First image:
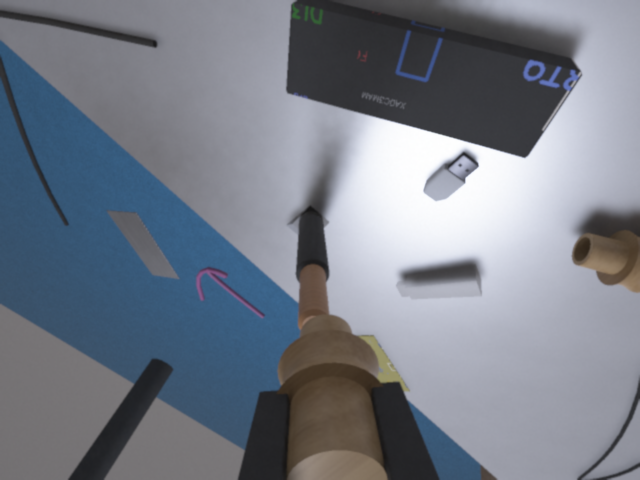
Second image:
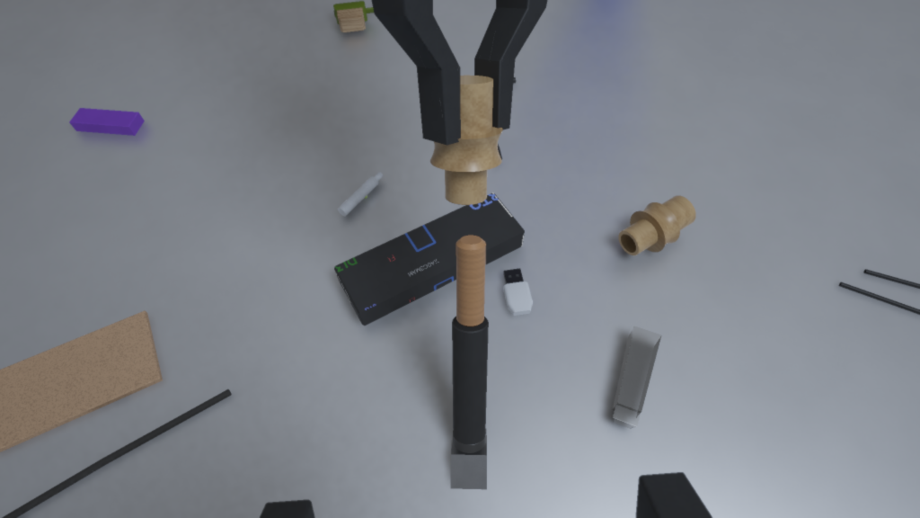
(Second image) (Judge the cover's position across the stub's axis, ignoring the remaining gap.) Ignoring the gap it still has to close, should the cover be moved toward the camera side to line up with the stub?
Yes
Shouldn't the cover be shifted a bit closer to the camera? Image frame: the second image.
Yes
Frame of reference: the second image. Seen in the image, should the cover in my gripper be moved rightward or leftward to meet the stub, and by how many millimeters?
Rightward, 2.5 mm
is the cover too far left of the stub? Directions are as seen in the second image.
yes
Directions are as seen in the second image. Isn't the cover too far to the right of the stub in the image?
No
